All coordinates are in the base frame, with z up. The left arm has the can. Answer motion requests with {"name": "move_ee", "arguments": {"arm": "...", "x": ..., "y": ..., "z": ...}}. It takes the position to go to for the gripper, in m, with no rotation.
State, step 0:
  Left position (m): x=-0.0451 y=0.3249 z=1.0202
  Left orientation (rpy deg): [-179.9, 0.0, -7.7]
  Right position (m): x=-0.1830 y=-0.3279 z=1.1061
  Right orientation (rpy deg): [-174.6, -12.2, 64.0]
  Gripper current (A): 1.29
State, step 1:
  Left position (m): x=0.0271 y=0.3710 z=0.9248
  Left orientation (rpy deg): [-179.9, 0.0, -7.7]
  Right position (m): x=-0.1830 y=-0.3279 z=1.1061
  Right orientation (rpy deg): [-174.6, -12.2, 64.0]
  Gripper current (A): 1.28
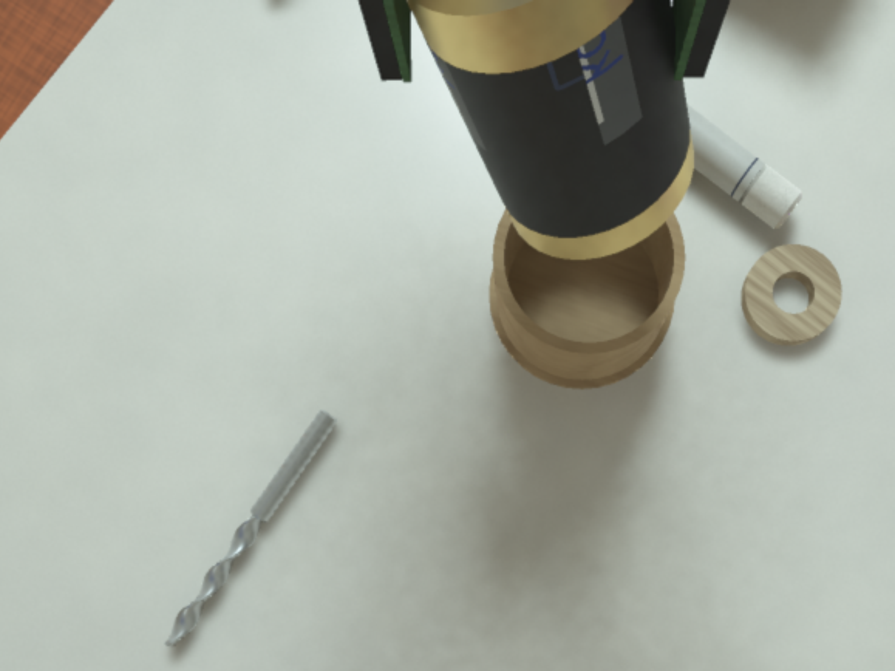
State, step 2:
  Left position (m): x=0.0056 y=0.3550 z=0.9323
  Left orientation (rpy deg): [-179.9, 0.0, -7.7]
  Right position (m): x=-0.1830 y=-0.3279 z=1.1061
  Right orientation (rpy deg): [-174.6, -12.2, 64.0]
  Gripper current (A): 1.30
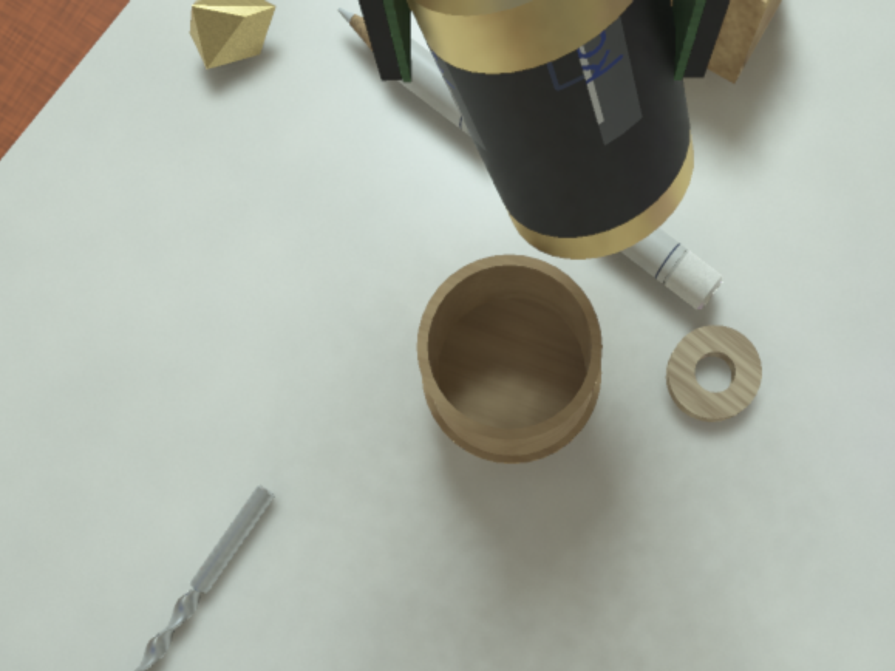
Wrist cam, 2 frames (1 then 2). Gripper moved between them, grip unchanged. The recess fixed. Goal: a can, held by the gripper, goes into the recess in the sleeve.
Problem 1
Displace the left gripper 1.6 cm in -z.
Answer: {"name": "move_ee", "arguments": {"arm": "left", "x": 0.0056, "y": 0.3550, "z": 0.9163}}
